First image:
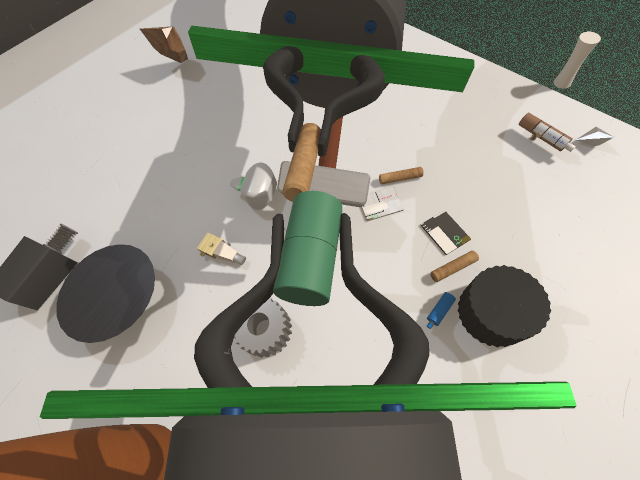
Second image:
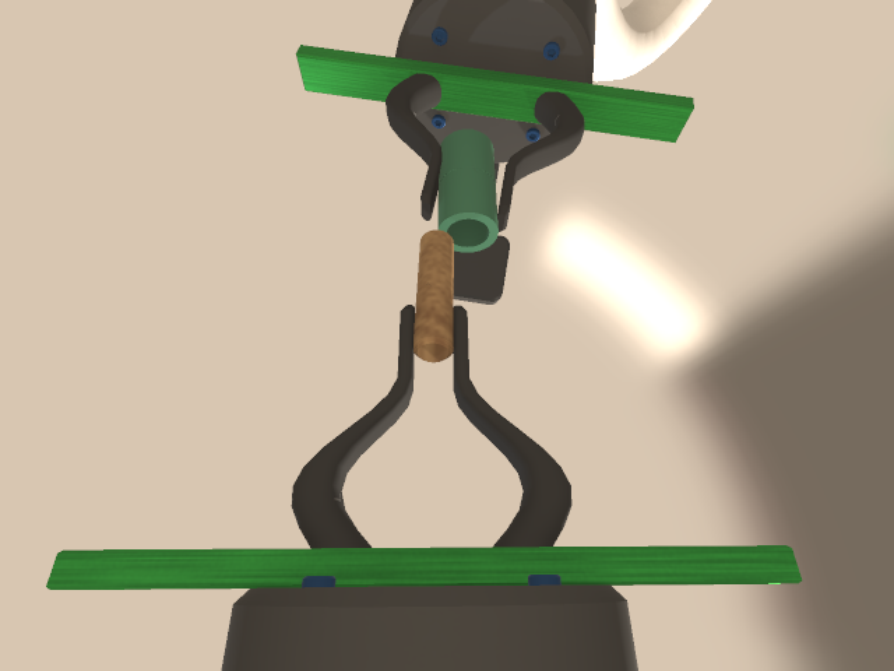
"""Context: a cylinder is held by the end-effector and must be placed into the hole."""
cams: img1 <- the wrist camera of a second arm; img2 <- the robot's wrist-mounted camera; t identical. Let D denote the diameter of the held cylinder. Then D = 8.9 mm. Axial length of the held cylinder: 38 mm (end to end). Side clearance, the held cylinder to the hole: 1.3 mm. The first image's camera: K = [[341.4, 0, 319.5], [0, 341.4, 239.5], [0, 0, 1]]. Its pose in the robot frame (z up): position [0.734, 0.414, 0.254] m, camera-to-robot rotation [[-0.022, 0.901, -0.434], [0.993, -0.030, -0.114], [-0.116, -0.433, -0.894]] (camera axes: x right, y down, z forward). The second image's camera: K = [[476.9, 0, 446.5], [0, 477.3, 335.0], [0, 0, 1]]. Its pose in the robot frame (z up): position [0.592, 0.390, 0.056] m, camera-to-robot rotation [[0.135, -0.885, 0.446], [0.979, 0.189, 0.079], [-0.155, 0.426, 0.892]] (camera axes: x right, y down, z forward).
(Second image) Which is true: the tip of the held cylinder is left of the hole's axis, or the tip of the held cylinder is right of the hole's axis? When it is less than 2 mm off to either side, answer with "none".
left
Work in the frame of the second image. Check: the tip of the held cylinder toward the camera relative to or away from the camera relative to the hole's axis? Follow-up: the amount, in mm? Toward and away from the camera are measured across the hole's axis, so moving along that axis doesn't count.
toward, 1.0 mm
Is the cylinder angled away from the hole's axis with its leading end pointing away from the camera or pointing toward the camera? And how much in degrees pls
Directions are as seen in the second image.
away, 11°
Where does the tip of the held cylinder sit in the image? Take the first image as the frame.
[294, 195]
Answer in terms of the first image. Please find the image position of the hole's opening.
[317, 205]
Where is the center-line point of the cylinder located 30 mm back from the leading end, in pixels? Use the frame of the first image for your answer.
[308, 142]
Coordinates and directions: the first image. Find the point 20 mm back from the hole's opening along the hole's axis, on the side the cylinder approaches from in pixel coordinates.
[326, 158]
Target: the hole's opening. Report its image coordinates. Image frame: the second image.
[467, 233]
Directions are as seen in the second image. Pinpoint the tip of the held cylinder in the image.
[436, 240]
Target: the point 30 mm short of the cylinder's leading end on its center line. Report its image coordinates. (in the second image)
[433, 326]
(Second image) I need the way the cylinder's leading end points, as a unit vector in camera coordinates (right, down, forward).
[0.01, -0.77, 0.63]
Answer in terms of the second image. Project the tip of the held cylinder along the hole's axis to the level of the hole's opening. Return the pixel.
[437, 231]
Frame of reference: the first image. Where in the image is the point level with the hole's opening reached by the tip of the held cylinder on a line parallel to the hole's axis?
[292, 203]
